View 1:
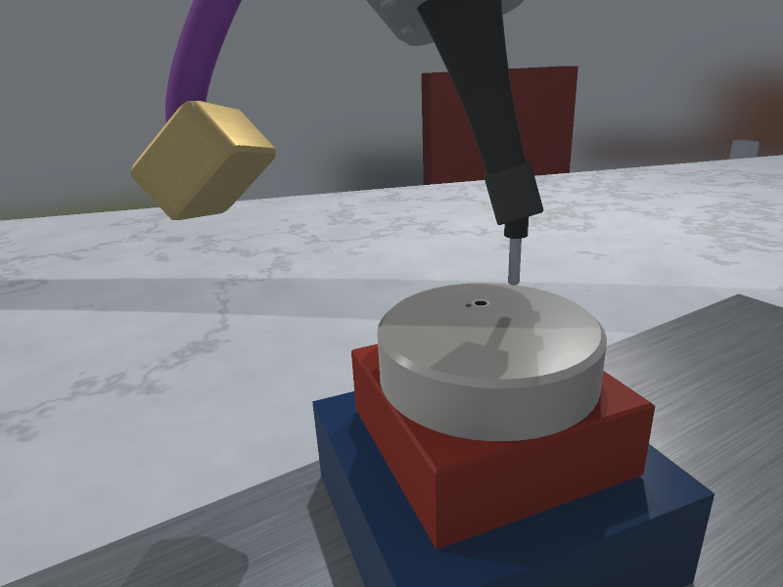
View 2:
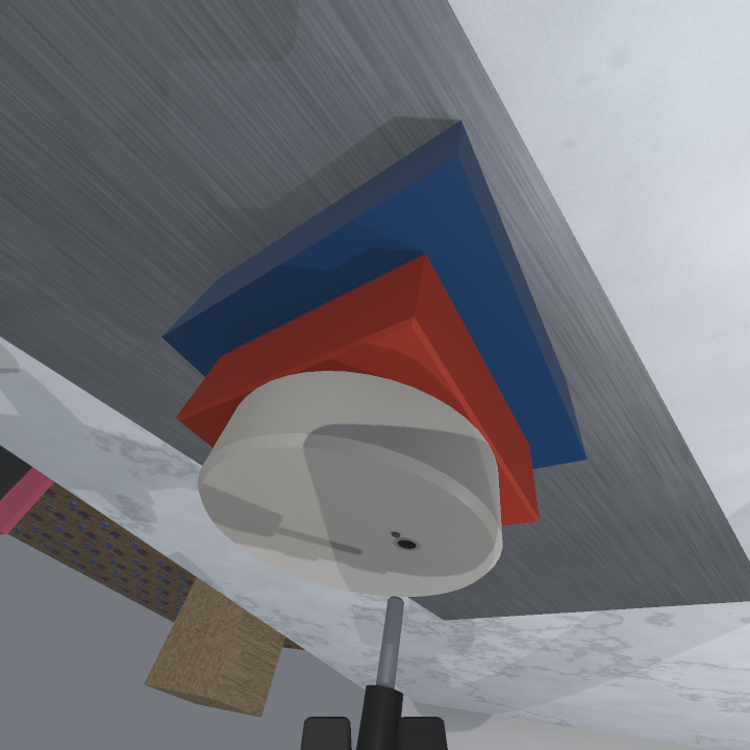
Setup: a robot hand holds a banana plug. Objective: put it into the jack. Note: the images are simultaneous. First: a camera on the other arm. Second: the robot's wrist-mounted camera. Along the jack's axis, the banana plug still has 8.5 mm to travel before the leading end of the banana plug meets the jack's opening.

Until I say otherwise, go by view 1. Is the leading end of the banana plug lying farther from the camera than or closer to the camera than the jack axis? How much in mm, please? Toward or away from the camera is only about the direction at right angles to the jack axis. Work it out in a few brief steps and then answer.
View 1: tip at (513, 283), jack at (480, 303)
View 2: tip at (396, 598), jack at (406, 544)
Let g be the gap along the axis, d the offset away from view 1's camera, and s the offset to the right in view 1
s ≈ 11.5 mm
In view 1 it looks 7.3 mm out along the axis: 0.91 g + 0.41 d - 0.01 s = 7.3
In view 2 it looks -0.9 mm across the axis (right is positive): 1.0 d = -0.9
Solving: g = 8.6 mm, d = -0.9 mm
Final answer: 0.9 mm closer

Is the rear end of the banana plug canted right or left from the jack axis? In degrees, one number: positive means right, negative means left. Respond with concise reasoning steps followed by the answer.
Tip at (513, 283)
20 mm back along its center line: (516, 229)
If it were straight, that would be at (516, 229)
The difference has a component of 0.0 px left
At about 2.98 px/mm, that's 0.0 / 2.98 = 0.0 mm
Its rear end leans asin(0.0 / 20) = 0° that way
Final answer: 0

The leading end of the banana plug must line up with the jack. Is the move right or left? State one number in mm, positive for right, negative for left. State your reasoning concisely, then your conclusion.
Tip at (513, 283), jack at (480, 303)
Gap along the axis ≈ 8.5 mm
Pushed straight in, it lands at (512, 305)
Its miss has a component of 31.8 px right
Scale that way ≈ 2.78 px/mm
Offset = 31.8 / 2.78 = 11.4 mm
Final answer: -11.4

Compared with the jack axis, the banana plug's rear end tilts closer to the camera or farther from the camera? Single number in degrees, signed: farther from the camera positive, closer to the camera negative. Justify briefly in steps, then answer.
Tip at (513, 283)
20 mm back along its center line: (516, 229)
If it were straight, that would be at (516, 229)
The difference has a component of 0.0 px closer to the camera
At about 0.83 px/mm, that's 0.0 / 0.83 = 0.0 mm
Its rear end leans asin(0.0 / 20) = 0° that way
Final answer: 0
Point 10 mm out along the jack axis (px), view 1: (481, 278)
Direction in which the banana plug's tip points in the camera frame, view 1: [0.04, 0.92, 0.39]
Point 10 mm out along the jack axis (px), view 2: (401, 588)
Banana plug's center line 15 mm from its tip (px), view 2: (386, 673)
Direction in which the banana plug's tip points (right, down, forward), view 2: [0.18, -0.67, 0.72]
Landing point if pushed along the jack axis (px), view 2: (400, 563)

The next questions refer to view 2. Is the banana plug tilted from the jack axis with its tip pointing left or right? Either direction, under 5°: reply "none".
none
